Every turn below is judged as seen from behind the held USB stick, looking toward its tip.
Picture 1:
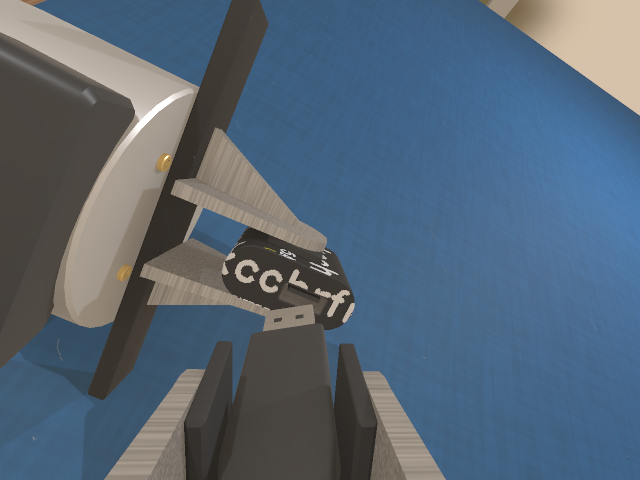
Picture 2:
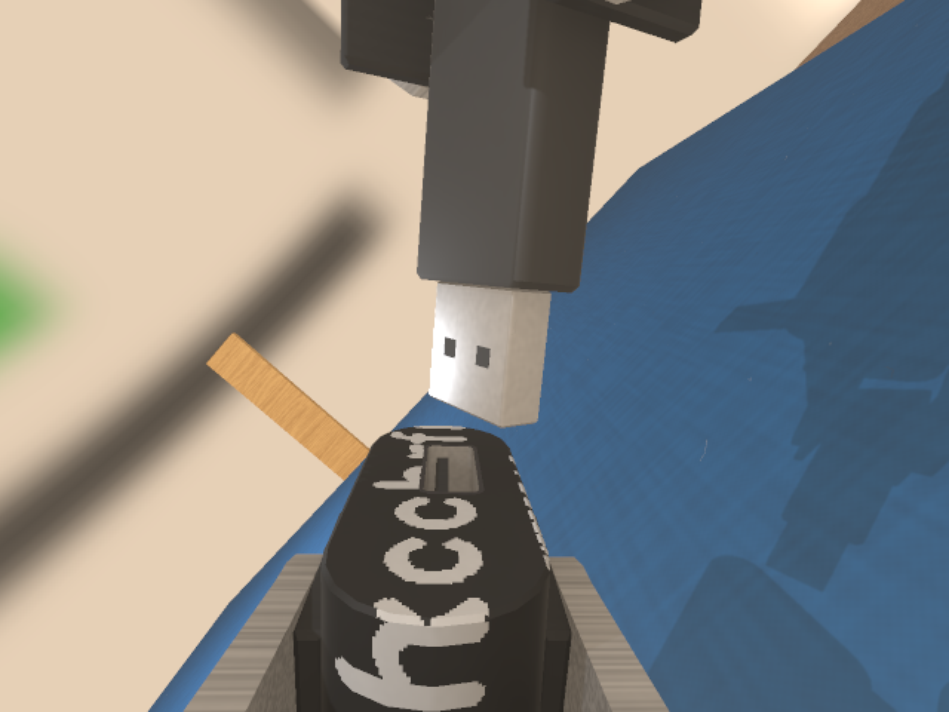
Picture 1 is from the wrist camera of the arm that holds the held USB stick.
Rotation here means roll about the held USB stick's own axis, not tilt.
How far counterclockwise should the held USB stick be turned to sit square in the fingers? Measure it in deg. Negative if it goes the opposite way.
-11.9
